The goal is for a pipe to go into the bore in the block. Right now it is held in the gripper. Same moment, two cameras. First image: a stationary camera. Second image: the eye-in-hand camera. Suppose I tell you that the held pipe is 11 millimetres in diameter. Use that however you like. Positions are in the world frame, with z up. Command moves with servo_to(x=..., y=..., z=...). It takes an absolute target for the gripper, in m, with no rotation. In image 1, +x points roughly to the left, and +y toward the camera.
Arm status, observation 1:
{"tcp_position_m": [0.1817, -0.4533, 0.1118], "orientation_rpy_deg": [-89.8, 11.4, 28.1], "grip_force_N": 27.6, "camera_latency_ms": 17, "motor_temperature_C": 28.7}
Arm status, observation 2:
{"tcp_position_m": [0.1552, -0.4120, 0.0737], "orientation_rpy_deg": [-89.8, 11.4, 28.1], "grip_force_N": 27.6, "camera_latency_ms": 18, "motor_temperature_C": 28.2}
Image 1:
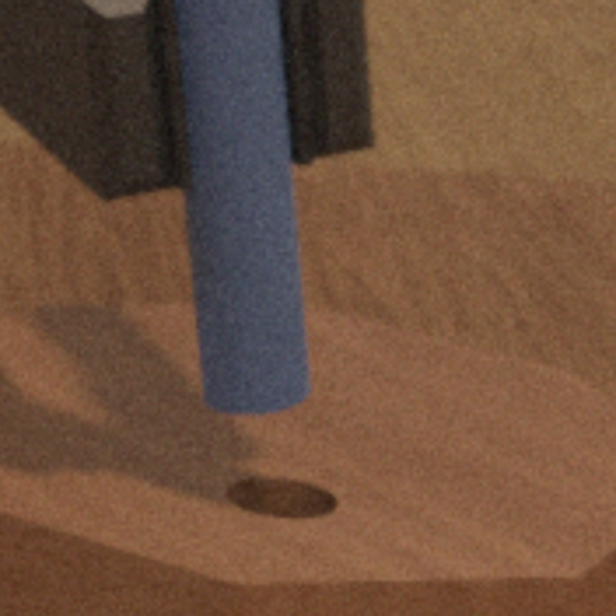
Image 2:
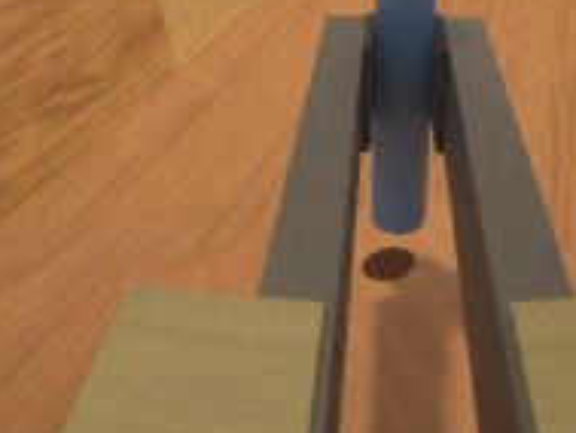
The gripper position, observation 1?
[0.1817, -0.4533, 0.1118]

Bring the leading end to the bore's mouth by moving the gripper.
servo_to(x=0.1517, y=-0.4139, z=0.0621)

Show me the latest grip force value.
27.6 N
